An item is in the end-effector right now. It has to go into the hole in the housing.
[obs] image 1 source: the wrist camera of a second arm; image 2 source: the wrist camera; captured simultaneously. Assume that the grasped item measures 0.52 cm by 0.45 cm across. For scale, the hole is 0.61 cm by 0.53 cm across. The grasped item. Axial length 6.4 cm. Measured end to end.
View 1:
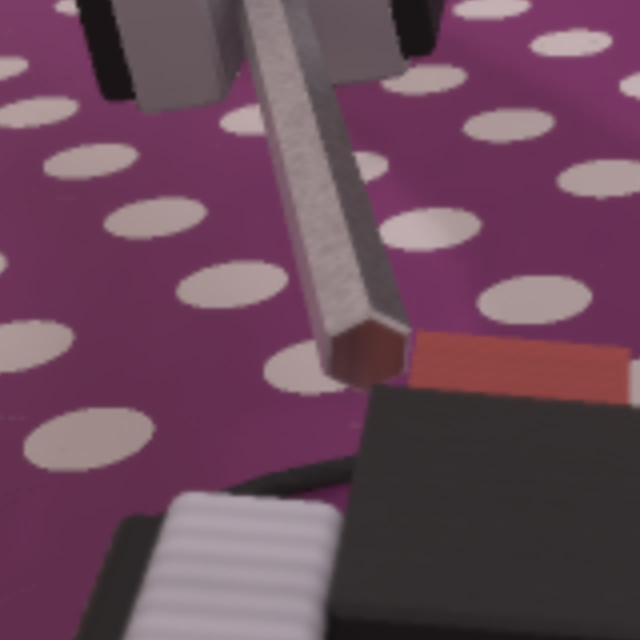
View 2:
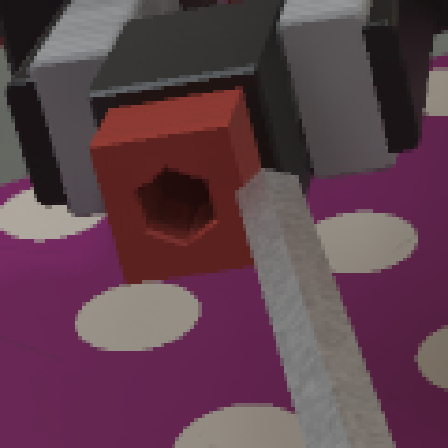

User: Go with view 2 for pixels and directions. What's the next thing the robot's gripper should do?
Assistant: Swing the item's back end 13 deg left and 7 deg farther from the camera, pivoting on its tip. Move the item 6.3 mm left and 5.4 mm farther from the camera. Then push it straight in.
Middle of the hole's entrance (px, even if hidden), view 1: (515, 437)
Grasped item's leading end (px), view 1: (367, 354)
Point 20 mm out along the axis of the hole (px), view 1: (530, 252)
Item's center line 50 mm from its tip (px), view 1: (271, 8)
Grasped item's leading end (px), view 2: (270, 199)
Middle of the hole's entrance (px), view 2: (176, 207)
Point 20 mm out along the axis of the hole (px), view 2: (121, 344)
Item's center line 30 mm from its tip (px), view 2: (335, 406)
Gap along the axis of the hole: 4.4 mm
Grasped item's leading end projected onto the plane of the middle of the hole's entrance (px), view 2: (277, 172)
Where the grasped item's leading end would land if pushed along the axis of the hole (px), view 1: (358, 399)
